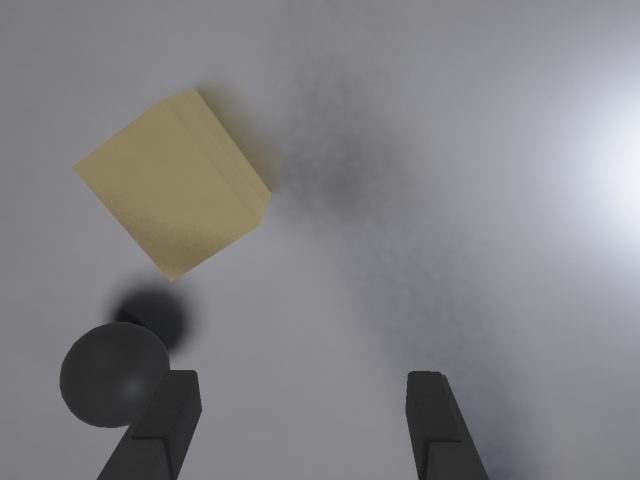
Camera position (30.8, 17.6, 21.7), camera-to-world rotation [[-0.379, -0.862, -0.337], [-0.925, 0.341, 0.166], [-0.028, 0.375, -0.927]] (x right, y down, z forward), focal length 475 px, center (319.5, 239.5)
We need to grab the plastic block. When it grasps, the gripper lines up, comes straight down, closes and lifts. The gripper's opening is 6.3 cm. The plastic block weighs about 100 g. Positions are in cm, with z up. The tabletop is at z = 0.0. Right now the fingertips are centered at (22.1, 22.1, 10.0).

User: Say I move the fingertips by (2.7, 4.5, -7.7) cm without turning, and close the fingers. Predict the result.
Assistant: A finger catches its edge, and pushes it aside.

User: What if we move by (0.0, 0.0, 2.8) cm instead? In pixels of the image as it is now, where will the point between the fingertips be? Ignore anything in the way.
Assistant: (295, 468)

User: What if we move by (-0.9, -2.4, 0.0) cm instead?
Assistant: (385, 389)
